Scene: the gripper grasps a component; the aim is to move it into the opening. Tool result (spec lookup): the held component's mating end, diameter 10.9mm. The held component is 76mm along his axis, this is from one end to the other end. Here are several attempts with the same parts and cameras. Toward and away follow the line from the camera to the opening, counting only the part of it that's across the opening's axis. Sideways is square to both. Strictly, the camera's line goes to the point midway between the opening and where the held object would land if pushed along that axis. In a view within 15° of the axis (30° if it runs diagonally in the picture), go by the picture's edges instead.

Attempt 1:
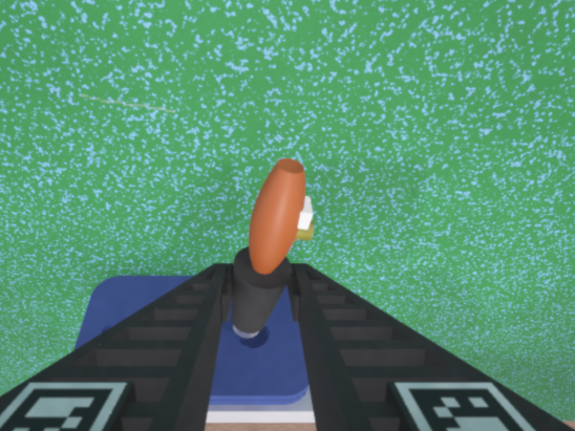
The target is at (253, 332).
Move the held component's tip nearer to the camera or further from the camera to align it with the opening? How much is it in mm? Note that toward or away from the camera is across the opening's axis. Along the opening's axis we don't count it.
0.5 mm nearer
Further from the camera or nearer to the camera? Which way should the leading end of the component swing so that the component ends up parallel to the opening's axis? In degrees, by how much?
7.7 degrees further
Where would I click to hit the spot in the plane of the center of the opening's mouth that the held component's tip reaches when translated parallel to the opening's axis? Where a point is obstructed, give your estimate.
(246, 331)
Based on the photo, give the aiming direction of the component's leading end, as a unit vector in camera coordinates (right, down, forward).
[-0.18, 0.71, 0.68]

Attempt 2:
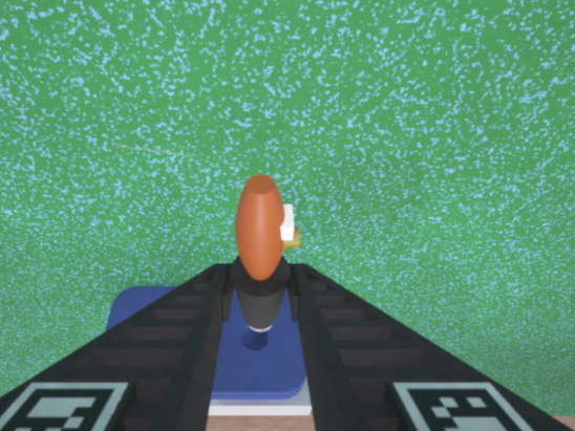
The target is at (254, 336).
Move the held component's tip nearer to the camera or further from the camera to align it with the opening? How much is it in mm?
4.2 mm further
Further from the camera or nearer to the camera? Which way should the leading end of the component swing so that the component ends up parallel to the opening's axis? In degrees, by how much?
0.2 degrees nearer
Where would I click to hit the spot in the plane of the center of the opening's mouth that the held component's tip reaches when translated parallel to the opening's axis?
(260, 345)
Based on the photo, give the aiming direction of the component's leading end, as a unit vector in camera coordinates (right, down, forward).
[0.00, 0.60, 0.80]

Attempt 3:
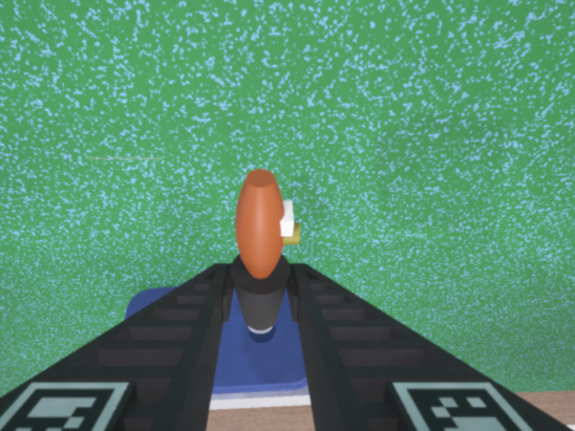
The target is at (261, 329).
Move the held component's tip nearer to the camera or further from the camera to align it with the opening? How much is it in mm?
7.8 mm further
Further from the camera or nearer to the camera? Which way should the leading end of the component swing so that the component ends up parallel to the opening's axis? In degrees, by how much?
0.1 degrees further
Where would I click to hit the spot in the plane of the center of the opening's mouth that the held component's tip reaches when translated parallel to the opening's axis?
(268, 343)
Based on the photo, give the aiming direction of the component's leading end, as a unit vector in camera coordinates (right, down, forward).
[0.00, 0.64, 0.77]

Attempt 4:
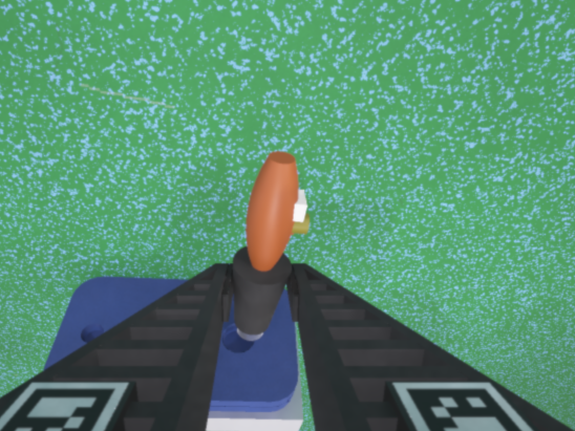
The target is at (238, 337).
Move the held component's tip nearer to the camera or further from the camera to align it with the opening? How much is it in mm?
1.3 mm nearer
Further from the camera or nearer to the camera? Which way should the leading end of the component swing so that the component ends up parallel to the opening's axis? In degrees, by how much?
8.5 degrees further
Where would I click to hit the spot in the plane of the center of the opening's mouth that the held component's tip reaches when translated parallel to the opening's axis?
(249, 335)
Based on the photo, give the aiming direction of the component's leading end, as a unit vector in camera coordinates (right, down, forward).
[-0.13, 0.76, 0.64]

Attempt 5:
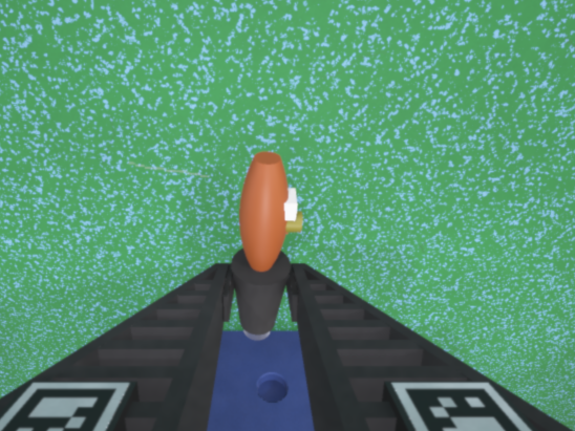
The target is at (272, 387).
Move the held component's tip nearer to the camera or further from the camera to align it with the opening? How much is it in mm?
12.7 mm nearer
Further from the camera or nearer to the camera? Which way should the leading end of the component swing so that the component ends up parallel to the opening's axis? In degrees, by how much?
0.8 degrees further
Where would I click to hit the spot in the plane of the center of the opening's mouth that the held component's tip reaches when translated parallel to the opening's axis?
(257, 359)
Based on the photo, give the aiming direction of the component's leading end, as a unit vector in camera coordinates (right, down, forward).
[-0.04, 0.75, 0.66]

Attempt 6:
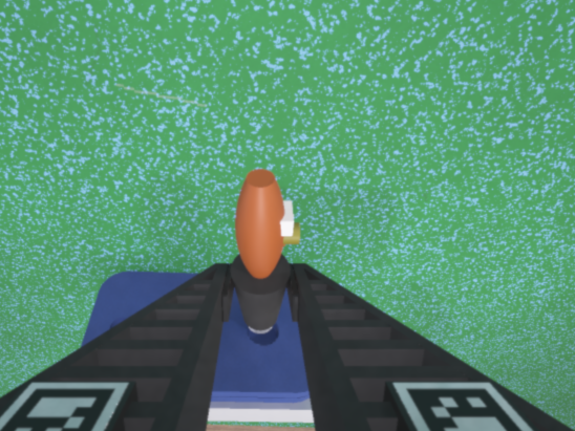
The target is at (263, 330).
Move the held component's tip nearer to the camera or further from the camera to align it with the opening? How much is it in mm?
1.7 mm nearer
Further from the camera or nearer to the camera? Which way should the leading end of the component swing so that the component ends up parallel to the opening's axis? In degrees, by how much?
0.7 degrees nearer
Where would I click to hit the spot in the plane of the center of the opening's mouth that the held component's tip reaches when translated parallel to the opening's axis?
(259, 326)
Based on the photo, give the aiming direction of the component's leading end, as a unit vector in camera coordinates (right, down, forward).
[0.00, 0.64, 0.77]

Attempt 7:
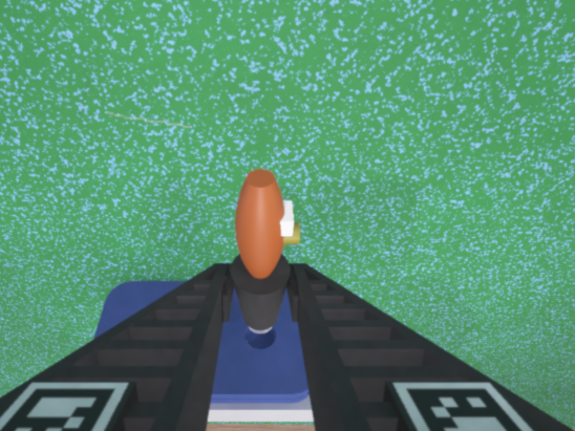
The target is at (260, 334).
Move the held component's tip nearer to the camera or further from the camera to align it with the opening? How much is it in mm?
0.0 mm
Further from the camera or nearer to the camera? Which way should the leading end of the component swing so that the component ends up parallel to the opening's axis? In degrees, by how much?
0.0 degrees
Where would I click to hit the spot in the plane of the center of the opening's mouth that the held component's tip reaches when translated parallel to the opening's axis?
(260, 334)
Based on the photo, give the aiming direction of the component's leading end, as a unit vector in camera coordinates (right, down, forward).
[0.00, 0.64, 0.77]
